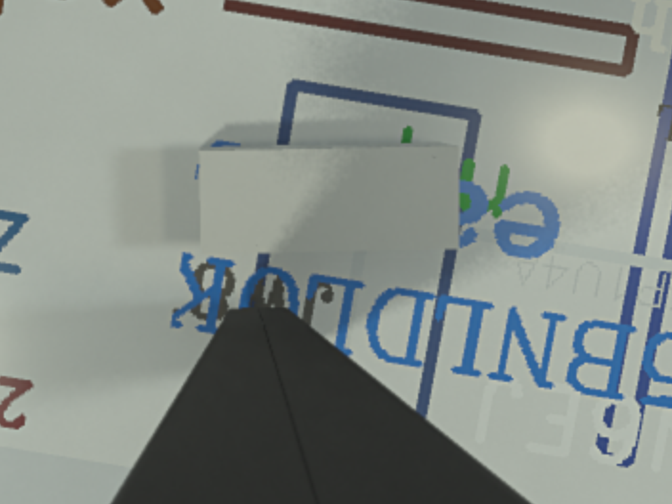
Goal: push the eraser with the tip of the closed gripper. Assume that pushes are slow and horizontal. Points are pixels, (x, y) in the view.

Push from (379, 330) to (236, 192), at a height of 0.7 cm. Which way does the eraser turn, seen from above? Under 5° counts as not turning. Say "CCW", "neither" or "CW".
CW
